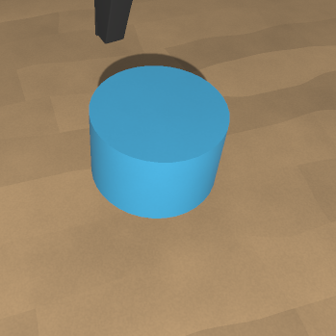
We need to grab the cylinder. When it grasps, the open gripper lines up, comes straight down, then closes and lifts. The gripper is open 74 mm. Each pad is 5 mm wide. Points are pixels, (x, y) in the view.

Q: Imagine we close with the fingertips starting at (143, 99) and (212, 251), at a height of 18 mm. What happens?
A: A finger hits the cylinder on the way in.
